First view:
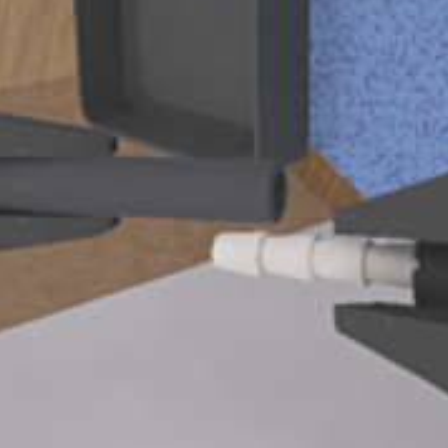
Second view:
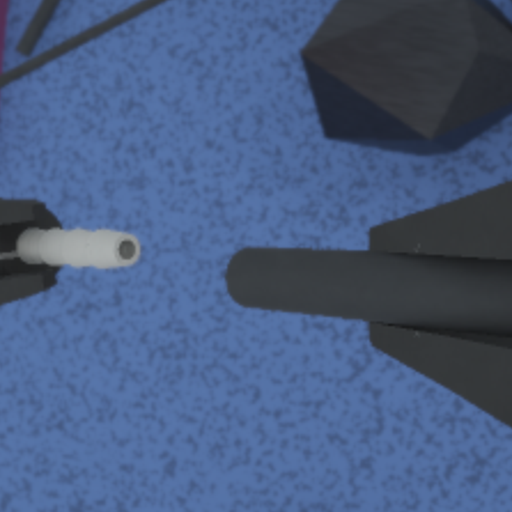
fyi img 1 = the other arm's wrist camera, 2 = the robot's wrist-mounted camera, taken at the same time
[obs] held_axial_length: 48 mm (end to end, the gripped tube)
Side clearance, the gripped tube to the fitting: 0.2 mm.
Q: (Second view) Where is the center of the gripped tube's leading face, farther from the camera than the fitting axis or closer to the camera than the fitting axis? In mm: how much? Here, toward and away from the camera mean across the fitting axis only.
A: 17 mm farther
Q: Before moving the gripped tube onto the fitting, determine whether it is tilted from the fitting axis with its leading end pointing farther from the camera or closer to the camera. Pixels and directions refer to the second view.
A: Farther
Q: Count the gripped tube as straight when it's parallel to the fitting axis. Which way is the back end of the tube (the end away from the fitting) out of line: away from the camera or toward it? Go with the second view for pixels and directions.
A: Toward it
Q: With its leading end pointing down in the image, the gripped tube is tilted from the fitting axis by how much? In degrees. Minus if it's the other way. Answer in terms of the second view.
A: 0
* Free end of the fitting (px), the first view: x=220, y=250
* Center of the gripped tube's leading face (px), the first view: x=279, y=192
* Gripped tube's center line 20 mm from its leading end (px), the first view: x=116, y=186
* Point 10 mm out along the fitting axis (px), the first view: x=132, y=244
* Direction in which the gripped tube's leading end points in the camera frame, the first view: [0.90, 0.04, -0.44]
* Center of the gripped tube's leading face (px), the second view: x=249, y=277
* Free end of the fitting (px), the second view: x=127, y=249
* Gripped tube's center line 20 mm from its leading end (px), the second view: x=362, y=285
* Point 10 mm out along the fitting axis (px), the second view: x=182, y=251
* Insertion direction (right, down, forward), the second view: [-0.58, -0.01, 0.82]
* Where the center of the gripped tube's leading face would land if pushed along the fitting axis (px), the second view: x=246, y=276
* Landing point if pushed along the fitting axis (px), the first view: x=283, y=192
